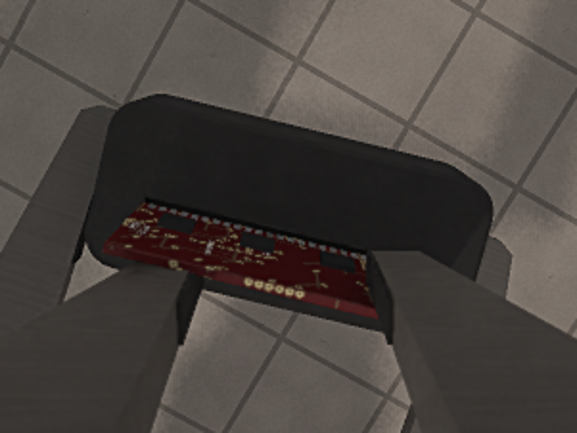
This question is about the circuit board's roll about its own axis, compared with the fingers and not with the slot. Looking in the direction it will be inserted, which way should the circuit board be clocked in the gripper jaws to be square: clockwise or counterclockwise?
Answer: Counterclockwise

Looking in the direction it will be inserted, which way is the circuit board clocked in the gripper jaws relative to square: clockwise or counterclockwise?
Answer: Clockwise
